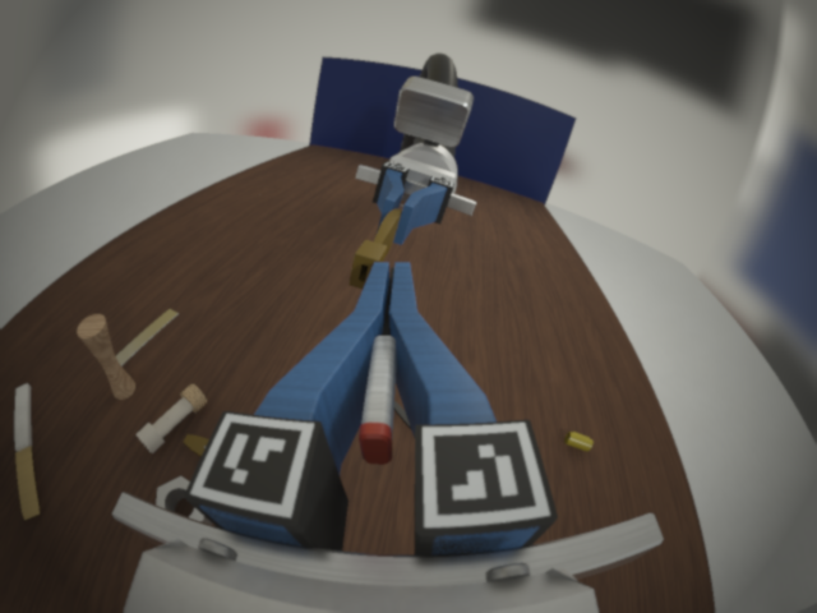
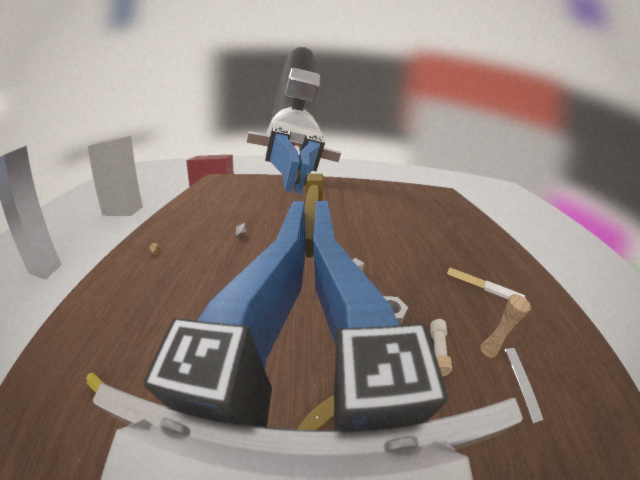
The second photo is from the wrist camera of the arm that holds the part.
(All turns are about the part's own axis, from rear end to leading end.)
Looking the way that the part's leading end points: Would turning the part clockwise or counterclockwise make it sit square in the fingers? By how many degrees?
counterclockwise, 1°

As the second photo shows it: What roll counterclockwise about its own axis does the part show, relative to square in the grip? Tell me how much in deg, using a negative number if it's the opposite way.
-1
